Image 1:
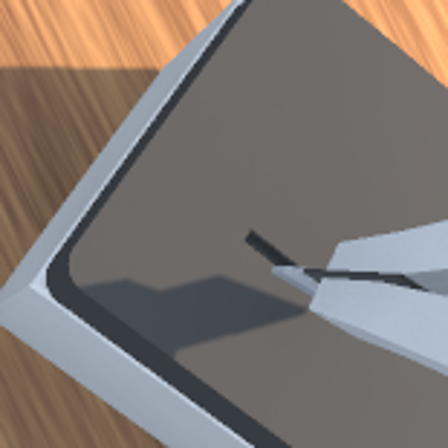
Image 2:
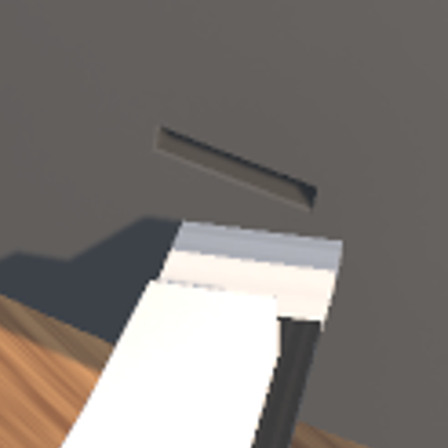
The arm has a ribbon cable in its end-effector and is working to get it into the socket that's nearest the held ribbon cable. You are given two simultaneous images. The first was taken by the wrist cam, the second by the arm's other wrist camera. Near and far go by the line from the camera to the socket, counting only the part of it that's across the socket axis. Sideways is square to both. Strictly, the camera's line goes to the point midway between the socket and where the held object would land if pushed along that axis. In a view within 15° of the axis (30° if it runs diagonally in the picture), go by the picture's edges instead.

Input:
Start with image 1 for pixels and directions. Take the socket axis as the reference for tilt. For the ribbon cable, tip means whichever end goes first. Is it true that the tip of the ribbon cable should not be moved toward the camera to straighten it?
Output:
Yes
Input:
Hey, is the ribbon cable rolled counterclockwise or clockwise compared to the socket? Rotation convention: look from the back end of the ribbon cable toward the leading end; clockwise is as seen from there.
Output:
counterclockwise
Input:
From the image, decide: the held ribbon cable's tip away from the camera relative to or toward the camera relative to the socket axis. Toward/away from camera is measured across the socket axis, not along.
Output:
away
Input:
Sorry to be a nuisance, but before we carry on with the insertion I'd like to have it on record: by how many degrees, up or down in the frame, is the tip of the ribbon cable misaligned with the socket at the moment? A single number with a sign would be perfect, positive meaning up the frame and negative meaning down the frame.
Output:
+10°
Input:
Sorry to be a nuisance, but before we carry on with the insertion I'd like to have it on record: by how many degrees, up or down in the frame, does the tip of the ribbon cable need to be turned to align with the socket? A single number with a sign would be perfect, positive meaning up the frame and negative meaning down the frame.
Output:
-10°
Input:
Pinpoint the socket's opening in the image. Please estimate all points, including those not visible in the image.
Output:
[280, 261]
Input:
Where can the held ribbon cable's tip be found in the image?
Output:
[304, 287]
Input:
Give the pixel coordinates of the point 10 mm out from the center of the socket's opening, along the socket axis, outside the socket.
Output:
[303, 253]
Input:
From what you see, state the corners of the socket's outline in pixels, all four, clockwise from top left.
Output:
[251, 230], [316, 281], [310, 292], [244, 240]
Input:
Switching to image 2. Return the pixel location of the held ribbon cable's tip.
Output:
[262, 237]
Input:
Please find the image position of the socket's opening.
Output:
[233, 169]
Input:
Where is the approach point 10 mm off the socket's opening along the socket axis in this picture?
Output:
[183, 228]
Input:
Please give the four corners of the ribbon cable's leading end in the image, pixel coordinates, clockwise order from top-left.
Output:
[183, 220], [343, 241], [343, 252], [184, 232]
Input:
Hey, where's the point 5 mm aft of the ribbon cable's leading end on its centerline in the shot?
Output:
[249, 274]
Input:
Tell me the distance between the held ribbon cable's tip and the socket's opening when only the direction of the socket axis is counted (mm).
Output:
4.0 mm
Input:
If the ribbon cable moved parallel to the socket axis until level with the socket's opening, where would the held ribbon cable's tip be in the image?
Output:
[280, 213]
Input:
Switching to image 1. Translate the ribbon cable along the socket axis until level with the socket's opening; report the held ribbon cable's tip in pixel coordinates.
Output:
[295, 290]
